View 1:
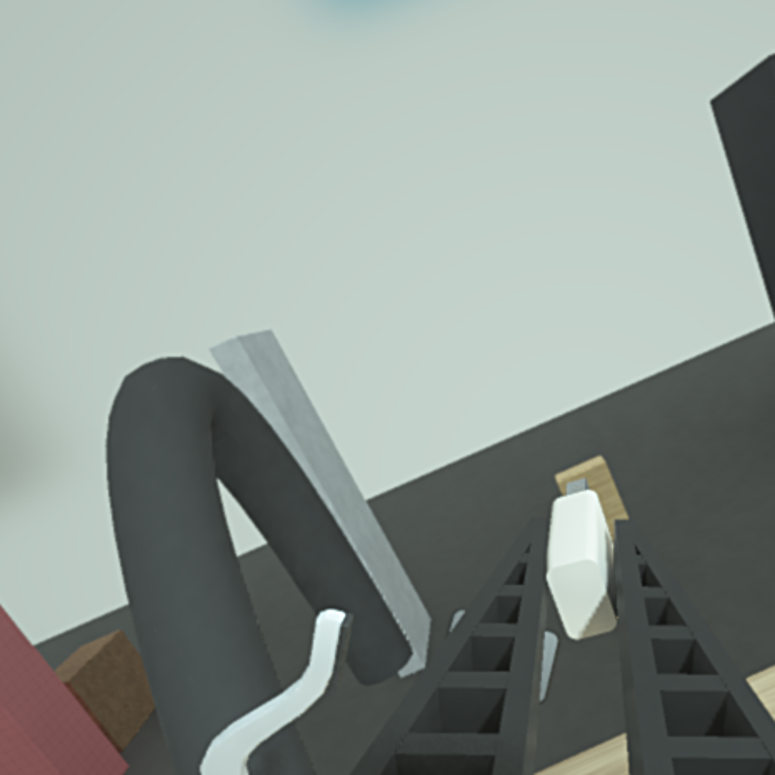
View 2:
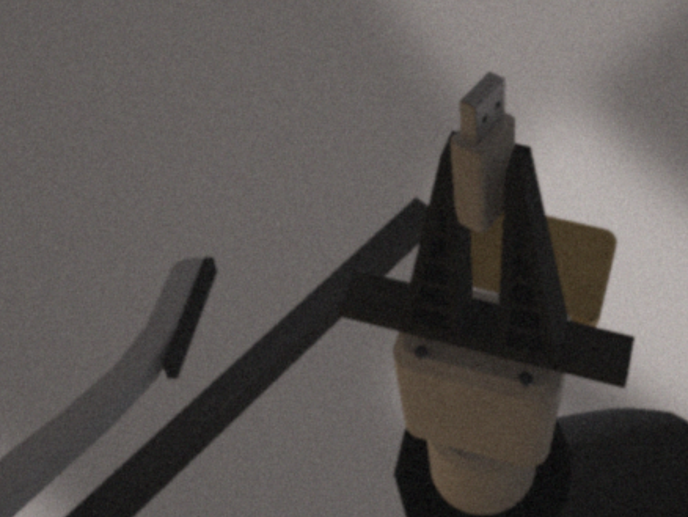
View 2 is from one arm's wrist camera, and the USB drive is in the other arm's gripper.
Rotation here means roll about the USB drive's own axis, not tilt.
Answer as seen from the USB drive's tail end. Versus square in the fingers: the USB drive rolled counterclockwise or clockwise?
Counterclockwise
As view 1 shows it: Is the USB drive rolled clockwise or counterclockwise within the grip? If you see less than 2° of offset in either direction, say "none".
Counterclockwise
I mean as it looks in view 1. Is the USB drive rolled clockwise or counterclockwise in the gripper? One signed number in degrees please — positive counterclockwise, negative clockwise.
+18
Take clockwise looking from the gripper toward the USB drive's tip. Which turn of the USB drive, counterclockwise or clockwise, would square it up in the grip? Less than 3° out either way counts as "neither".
Clockwise
